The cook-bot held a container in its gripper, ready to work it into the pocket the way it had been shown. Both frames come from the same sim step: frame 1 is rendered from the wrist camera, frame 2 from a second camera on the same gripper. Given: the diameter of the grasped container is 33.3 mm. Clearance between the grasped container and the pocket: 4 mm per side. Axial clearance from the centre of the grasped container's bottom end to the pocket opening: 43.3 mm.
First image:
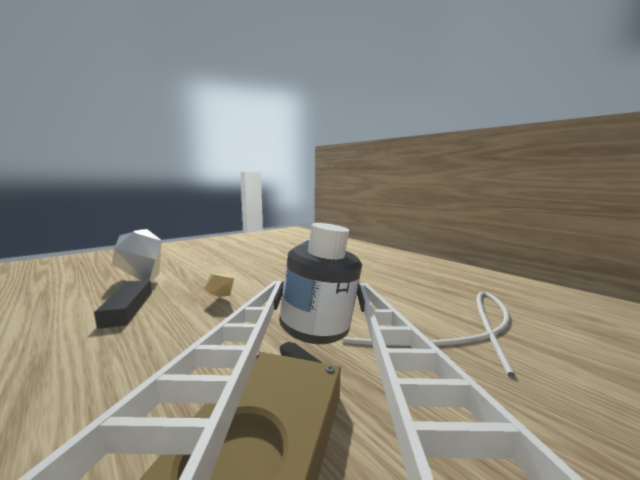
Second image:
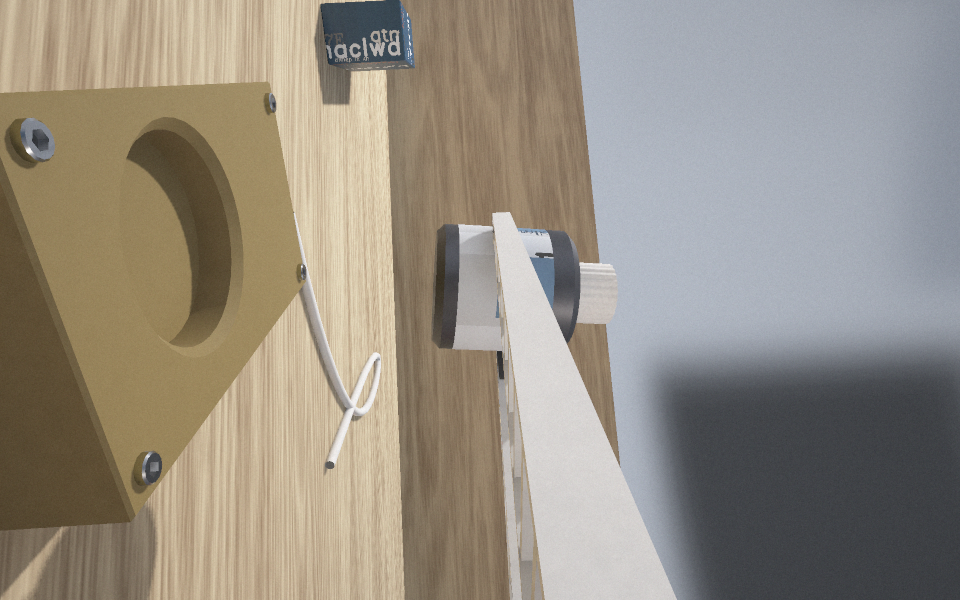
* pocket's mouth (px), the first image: [233, 450]
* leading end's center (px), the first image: [314, 325]
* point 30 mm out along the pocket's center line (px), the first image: [228, 389]
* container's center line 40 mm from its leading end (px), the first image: [327, 244]
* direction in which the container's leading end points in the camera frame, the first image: [-0.16, 0.96, 0.21]
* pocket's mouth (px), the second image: [194, 240]
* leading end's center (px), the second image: [434, 285]
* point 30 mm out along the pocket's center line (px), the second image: [349, 231]
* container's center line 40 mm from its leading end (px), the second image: [579, 292]
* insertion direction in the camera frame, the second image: [-1.00, 0.06, -0.02]
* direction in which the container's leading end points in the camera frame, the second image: [-0.99, -0.05, -0.11]
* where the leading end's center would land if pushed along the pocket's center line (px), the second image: [271, 295]
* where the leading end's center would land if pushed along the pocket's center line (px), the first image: [313, 402]
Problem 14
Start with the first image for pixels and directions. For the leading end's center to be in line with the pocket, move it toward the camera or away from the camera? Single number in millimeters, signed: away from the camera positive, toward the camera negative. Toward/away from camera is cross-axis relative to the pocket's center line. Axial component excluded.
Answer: -18.6
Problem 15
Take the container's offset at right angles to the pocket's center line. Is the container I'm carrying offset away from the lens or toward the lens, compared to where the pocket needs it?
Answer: It's offset away from the lens.
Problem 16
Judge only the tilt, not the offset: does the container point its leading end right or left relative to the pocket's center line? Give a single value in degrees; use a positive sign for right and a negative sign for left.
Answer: -8
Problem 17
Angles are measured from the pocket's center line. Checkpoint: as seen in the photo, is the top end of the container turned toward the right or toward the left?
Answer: right
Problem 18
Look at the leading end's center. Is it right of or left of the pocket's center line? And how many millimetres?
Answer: right, 36.4 mm
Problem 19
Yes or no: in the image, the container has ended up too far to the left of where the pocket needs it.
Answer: No
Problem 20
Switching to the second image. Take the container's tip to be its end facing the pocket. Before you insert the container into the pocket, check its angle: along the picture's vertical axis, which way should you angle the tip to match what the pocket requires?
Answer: Down
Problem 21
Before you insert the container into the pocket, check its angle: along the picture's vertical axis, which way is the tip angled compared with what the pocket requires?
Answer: Up
